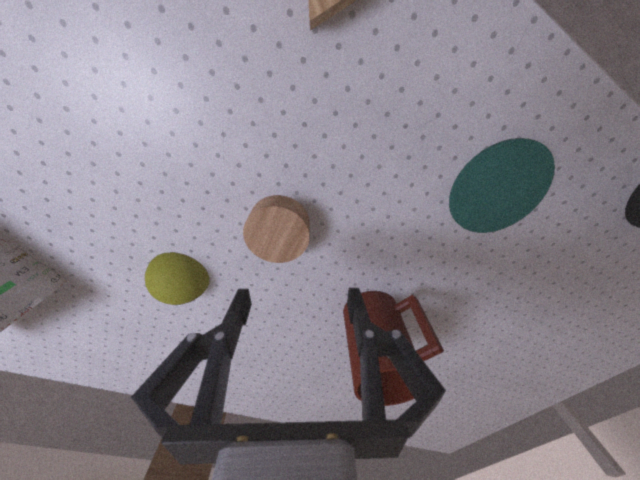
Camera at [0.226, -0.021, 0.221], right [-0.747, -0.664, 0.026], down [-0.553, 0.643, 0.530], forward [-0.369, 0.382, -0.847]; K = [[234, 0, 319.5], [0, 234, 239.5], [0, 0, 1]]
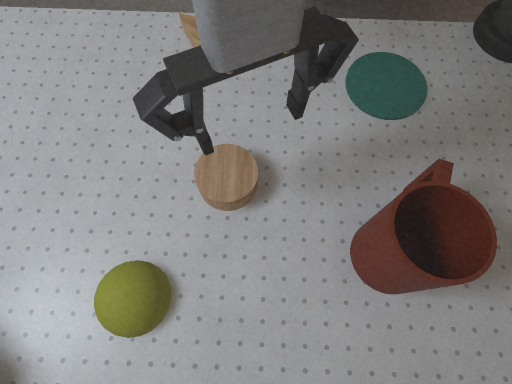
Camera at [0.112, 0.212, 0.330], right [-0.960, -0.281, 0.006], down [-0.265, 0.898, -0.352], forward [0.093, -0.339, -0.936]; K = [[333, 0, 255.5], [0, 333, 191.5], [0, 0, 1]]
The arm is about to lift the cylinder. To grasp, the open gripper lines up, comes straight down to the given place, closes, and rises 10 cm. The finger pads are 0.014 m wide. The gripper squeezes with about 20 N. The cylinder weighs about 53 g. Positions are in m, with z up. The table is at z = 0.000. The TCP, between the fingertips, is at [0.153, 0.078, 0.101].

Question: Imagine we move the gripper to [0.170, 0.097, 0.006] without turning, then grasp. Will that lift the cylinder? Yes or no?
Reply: Yes

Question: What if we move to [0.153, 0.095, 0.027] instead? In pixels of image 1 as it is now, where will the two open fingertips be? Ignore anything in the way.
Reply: [258, 251] and [326, 250]

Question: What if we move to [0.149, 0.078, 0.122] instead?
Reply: [249, 323] and [356, 322]

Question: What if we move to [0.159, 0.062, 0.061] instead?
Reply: [266, 246] and [350, 246]

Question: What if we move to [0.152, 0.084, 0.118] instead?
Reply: [242, 321] and [346, 320]
